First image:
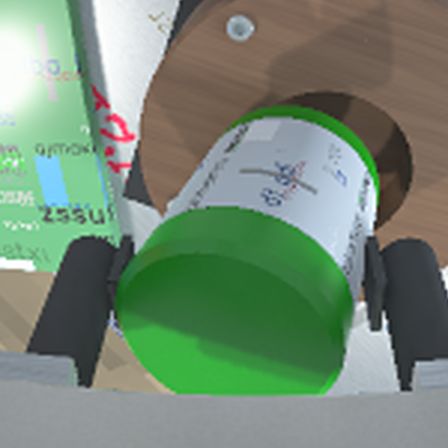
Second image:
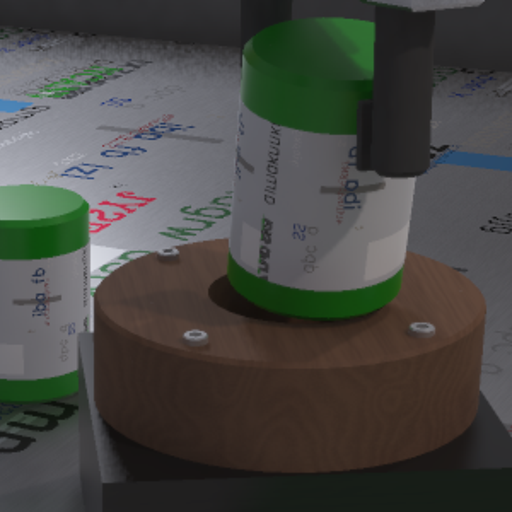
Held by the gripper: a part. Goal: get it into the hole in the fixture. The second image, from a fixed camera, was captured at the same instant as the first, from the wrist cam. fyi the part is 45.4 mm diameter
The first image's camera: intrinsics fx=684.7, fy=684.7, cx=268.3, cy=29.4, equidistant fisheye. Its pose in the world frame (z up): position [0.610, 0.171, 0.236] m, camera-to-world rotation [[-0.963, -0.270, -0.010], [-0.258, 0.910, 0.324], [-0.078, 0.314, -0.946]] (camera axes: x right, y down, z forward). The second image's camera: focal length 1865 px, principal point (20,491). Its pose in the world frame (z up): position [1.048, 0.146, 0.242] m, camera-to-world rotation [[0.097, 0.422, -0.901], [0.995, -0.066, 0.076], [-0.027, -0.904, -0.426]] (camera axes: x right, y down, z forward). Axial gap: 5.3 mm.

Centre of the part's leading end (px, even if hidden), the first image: (293,181)

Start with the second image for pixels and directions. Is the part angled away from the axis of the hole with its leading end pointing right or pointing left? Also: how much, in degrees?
Left, 3.1°

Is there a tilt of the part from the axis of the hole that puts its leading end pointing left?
Yes
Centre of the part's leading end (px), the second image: (313,282)

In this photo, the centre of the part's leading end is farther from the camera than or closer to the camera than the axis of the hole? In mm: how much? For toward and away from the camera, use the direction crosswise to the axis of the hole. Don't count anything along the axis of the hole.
Closer, 7 mm

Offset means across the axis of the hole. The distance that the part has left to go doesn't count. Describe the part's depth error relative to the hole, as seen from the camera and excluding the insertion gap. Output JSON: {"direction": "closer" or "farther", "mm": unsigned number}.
{"direction": "closer", "mm": 7}
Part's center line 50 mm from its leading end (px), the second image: (331,102)
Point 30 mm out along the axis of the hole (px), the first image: (323,237)
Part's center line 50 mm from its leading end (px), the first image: (243,297)
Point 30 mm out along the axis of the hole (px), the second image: (302,183)
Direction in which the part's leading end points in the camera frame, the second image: [0.00, 0.83, 0.56]
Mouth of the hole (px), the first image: (323,173)
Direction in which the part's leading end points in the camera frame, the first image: [0.24, -0.28, 0.93]

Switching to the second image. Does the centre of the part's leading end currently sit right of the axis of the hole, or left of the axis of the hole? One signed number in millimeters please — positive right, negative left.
4

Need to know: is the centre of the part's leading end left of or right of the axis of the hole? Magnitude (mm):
Right, 4 mm
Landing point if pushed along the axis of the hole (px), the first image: (294,171)
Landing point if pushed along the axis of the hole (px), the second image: (312,301)
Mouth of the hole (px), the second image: (298,292)

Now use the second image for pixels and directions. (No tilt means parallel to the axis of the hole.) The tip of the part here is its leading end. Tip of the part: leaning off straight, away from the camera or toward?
Away
